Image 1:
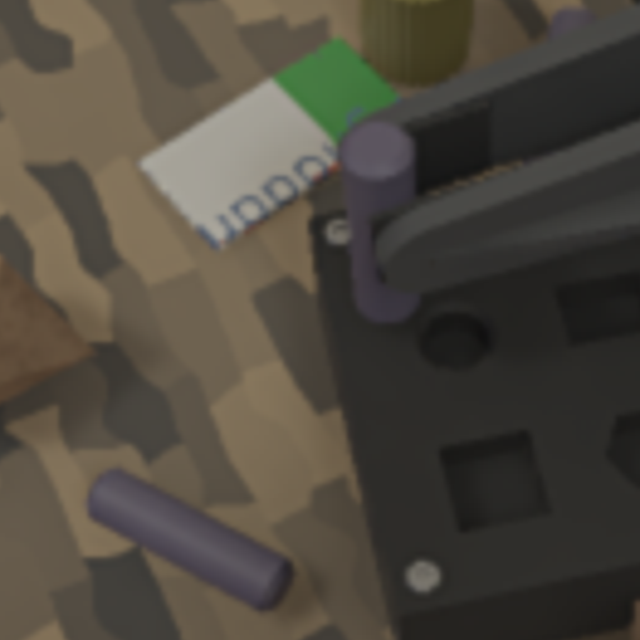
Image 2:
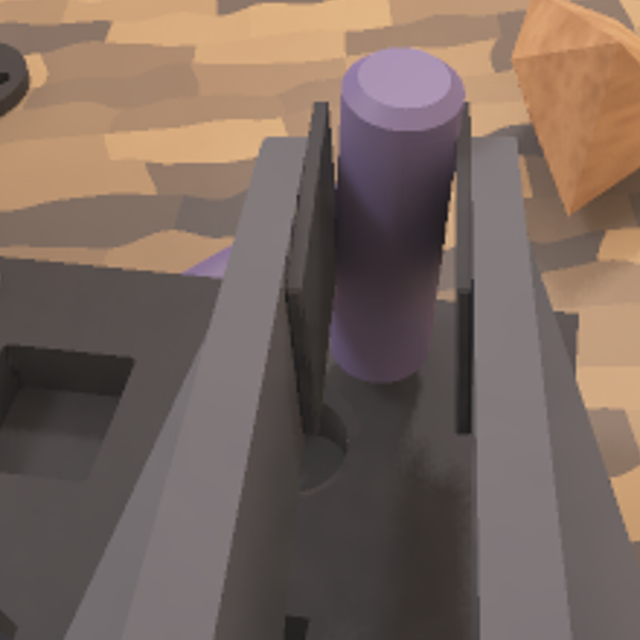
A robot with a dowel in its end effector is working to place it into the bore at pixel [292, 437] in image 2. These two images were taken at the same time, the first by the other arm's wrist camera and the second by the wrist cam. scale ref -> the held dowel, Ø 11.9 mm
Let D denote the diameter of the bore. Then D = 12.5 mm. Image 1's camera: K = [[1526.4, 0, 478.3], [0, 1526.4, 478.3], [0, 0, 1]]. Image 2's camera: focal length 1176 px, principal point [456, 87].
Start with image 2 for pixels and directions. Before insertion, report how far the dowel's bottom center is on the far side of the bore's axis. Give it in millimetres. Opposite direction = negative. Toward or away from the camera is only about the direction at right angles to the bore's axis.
8

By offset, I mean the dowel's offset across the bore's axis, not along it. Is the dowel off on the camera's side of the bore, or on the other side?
the other side

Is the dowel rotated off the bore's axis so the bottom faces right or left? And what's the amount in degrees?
Left, 5.5 deg

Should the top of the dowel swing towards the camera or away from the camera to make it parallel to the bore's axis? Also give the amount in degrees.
Away, 1.8 deg
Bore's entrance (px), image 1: [456, 336]
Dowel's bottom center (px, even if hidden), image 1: [387, 301]
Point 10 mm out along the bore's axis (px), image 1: [457, 309]
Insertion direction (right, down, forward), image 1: [-0.03, 0.40, 0.91]
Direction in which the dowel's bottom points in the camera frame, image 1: [-0.01, 0.49, 0.87]
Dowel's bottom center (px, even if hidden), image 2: [379, 348]
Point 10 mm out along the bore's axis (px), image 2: [284, 384]
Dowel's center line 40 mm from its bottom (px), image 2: [402, 97]
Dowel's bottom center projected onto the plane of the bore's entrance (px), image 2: [380, 365]
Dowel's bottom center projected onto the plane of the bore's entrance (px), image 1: [388, 310]
